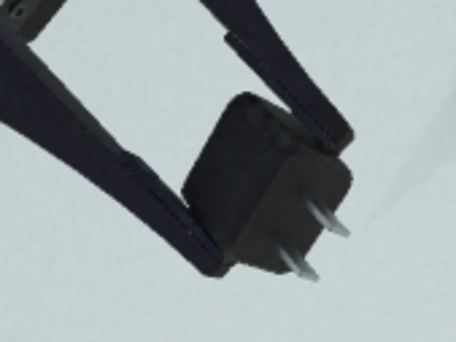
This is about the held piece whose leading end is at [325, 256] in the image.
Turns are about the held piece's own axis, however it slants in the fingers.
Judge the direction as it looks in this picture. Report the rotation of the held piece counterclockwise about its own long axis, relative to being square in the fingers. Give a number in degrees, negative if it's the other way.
14.9
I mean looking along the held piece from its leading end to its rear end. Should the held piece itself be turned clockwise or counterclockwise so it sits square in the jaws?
clockwise
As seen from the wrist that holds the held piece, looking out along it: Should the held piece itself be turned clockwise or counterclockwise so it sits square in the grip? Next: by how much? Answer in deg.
counterclockwise, 14.9°
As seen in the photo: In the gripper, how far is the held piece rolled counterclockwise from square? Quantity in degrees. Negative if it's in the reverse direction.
14.9
